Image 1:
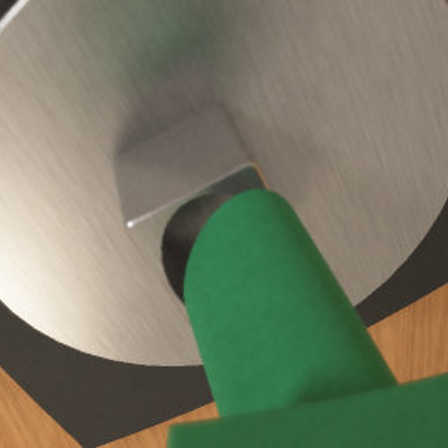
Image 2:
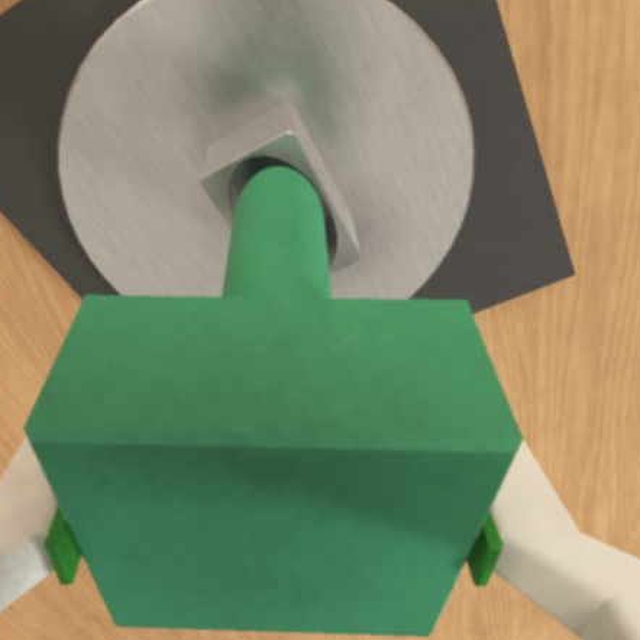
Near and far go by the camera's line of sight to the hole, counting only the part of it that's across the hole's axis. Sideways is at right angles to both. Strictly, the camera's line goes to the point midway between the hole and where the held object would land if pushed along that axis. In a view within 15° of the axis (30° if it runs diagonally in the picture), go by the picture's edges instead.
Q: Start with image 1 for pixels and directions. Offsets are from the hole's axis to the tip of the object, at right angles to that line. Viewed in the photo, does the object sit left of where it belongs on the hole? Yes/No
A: No

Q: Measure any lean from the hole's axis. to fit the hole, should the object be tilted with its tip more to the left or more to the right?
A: right

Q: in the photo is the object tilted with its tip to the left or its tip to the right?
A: left

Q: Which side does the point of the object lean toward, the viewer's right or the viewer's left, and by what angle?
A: The viewer's left, 2°

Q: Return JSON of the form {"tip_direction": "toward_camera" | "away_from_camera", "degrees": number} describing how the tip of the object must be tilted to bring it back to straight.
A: {"tip_direction": "toward_camera", "degrees": 3}

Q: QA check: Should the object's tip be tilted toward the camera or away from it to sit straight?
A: The tip should be tilted 3° toward the camera.

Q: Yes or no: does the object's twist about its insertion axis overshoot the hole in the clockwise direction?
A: Yes

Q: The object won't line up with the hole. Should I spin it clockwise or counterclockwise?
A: Spin it 29° counterclockwise.

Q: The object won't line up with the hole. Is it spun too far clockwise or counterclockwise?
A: It's spun 29° too far clockwise.

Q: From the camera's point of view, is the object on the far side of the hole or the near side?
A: The near side

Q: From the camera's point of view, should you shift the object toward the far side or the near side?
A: The far side
